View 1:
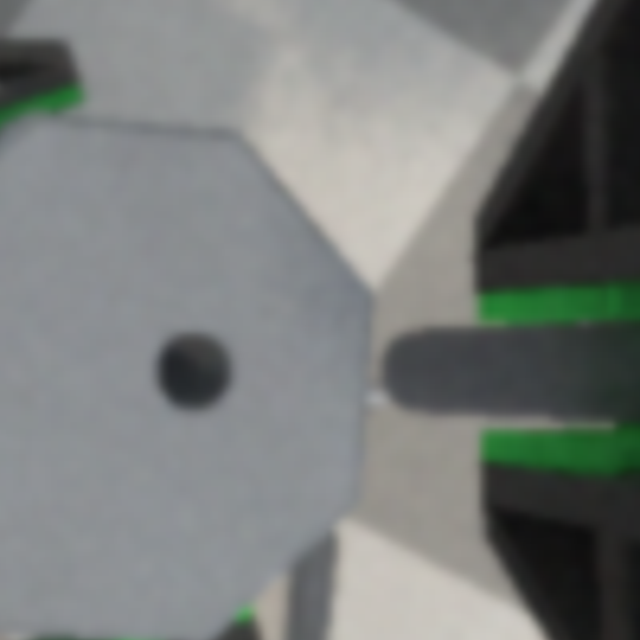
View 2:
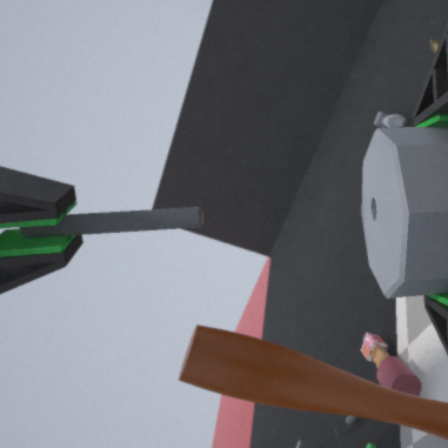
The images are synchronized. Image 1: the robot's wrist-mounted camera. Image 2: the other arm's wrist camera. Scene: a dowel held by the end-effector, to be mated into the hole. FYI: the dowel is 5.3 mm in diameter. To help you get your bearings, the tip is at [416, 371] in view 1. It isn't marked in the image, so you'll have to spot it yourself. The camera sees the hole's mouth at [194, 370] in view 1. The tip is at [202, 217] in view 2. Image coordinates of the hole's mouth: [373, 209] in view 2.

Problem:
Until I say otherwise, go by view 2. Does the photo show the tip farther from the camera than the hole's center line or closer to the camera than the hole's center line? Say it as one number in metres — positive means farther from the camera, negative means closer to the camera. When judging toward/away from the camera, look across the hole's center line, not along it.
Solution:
0.0021
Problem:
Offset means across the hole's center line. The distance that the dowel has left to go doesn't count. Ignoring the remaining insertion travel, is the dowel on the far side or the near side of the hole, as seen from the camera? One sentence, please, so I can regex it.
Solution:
It is on the far side.
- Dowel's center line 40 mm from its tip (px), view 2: [35, 226]
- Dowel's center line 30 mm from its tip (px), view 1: [614, 372]
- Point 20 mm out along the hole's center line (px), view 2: [298, 213]
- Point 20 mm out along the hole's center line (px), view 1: [268, 371]
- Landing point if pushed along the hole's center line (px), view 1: [222, 369]
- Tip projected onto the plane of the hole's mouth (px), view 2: [371, 206]
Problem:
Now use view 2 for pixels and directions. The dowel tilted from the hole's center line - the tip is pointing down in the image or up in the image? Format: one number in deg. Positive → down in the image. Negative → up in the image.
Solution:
0.0
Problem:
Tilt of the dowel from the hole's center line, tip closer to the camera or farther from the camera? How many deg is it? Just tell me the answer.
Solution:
0.0°
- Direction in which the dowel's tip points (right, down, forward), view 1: [-0.17, 0.02, 0.99]
